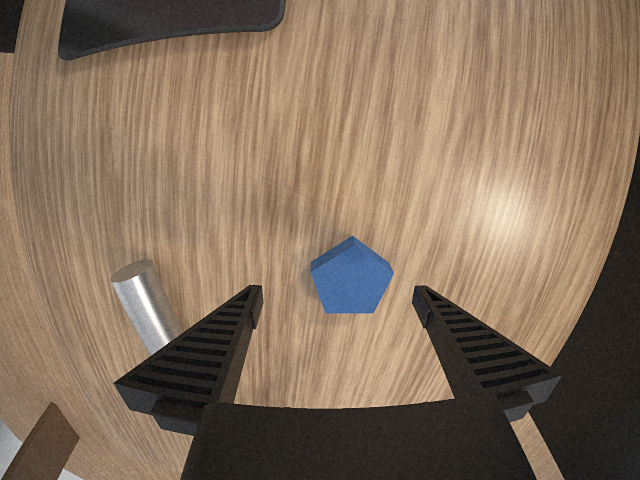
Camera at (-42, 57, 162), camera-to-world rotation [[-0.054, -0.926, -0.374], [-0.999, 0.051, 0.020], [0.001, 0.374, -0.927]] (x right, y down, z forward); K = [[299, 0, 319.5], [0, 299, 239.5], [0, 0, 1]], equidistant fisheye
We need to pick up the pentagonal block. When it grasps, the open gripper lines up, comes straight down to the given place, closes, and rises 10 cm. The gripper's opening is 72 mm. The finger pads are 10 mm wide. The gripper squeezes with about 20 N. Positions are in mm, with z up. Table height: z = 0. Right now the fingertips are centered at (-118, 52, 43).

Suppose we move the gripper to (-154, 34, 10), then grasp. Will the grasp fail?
Yes

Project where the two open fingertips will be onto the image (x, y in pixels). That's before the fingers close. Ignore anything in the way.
(307, 313) and (419, 311)
